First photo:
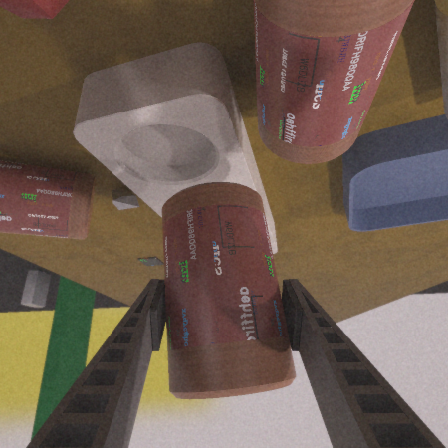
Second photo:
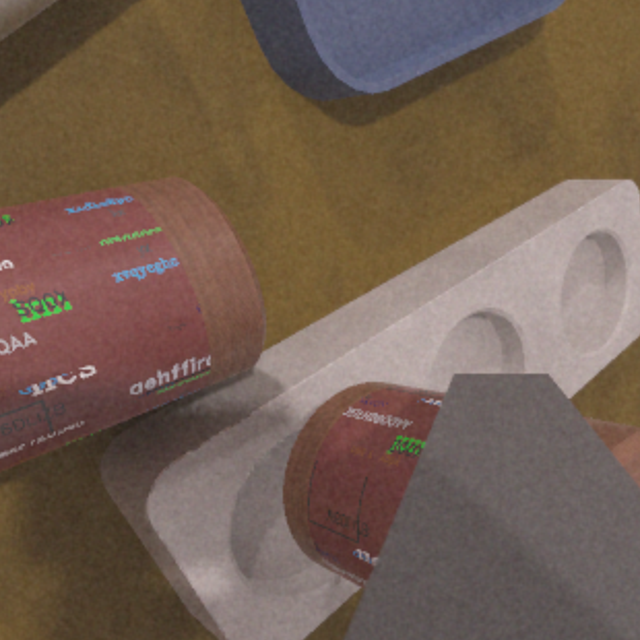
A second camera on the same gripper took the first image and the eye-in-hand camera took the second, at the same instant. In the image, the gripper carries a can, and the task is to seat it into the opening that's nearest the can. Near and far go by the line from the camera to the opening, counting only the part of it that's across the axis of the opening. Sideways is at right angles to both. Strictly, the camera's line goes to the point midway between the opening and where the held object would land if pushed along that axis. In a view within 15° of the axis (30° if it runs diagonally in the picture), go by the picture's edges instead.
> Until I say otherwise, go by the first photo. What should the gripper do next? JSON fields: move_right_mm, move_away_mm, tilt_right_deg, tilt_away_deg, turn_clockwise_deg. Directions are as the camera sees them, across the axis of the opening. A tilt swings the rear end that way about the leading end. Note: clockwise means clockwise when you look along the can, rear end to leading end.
{"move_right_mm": -20.3, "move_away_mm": 3.9, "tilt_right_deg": -5, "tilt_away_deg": 0, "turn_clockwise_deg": 0}
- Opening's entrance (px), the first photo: (168, 159)
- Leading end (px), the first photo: (211, 204)
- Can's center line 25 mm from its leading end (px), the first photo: (218, 259)
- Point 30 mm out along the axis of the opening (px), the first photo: (165, 215)
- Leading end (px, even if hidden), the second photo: (363, 475)
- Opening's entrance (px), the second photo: (316, 513)
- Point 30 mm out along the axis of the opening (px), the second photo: (388, 553)
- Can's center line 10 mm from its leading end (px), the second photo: (392, 484)
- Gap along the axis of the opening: 26.4 mm
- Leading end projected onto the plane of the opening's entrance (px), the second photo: (299, 446)
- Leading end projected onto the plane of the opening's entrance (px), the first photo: (210, 155)
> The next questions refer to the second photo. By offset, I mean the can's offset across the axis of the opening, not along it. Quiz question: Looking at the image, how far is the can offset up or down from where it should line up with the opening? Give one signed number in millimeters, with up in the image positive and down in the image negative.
+13.4 mm
